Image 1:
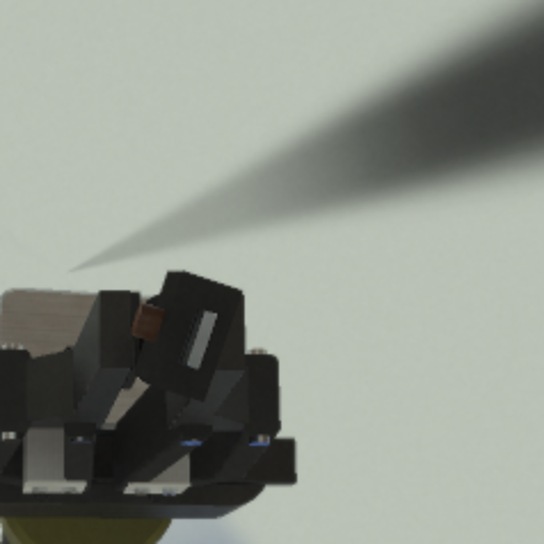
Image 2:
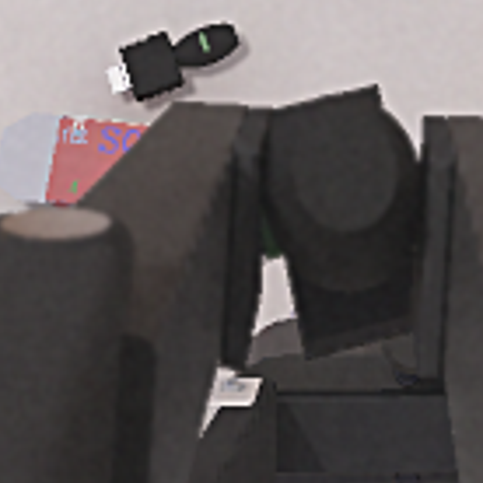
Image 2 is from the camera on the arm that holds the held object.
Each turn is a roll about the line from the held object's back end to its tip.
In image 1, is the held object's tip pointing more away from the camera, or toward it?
Toward
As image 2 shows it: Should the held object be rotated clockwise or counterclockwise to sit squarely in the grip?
Clockwise
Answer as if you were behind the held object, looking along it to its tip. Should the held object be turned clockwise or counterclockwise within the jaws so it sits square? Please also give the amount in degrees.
Clockwise, 16 deg
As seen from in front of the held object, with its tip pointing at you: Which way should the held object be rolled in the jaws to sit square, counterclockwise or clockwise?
Counterclockwise
